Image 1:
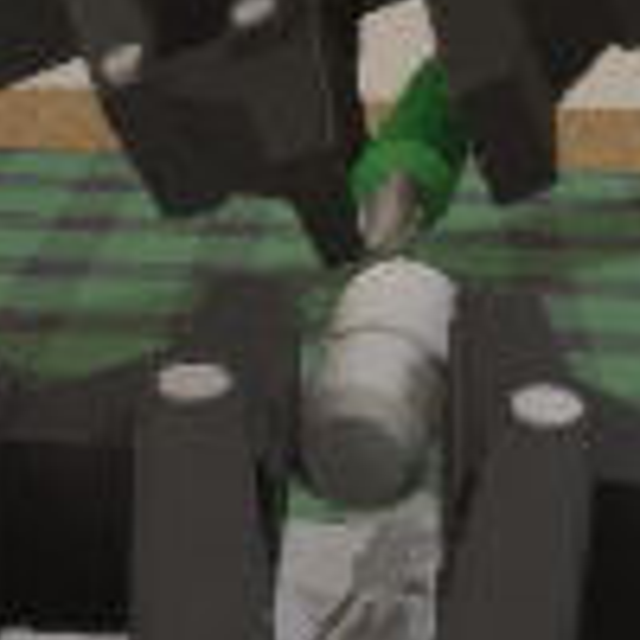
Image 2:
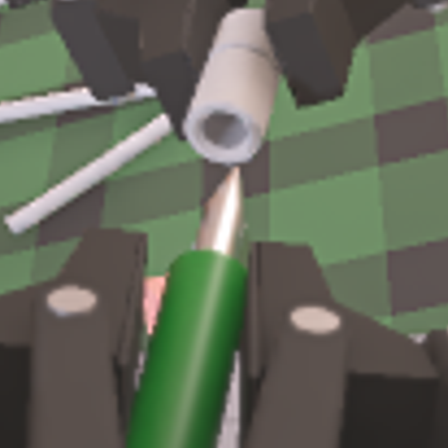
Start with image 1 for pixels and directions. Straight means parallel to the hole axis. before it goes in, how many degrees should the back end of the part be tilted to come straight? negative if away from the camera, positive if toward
+4.2°
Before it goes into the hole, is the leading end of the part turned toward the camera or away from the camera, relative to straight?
toward
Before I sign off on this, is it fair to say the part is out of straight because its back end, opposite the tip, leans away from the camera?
Yes
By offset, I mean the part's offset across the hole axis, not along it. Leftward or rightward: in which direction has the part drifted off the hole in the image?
Leftward
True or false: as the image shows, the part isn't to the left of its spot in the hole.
False
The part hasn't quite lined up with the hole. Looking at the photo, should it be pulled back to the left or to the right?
It should be pulled back to the right.
